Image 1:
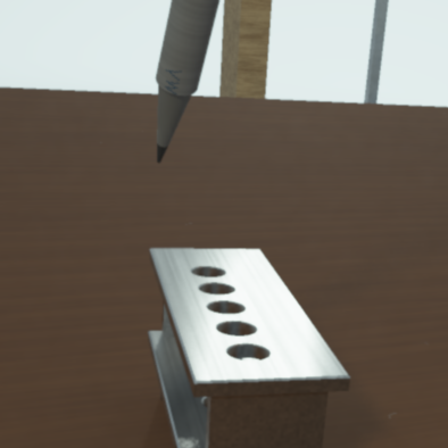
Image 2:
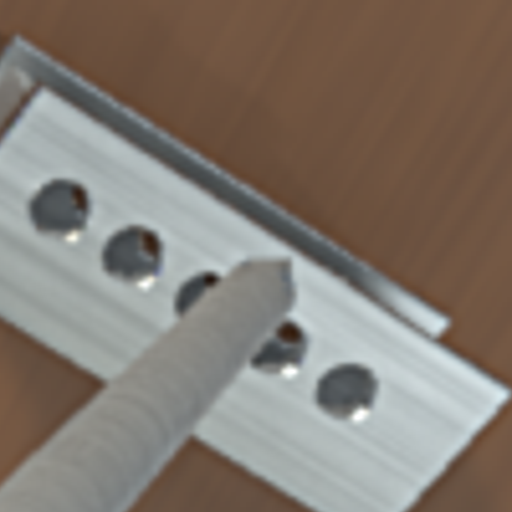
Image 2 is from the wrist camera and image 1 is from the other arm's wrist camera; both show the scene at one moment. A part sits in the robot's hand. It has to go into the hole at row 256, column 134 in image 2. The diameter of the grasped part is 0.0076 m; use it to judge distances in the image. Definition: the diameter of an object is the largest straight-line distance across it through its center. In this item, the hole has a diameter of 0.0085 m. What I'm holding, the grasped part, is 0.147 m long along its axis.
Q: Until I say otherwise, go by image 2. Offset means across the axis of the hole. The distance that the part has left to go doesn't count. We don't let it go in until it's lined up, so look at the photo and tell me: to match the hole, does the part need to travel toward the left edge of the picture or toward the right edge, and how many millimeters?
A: Toward the left edge, 9.7 mm
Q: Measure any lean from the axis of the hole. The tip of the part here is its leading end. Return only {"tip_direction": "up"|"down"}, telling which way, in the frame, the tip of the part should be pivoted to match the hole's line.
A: {"tip_direction": "up"}
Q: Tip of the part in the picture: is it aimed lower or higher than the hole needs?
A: lower
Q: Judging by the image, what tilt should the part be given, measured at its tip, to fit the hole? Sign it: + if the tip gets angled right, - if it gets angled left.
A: -26.4°
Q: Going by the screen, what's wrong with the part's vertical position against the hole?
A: It's high
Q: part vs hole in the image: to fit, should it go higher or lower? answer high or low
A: low
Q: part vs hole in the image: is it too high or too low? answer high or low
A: high
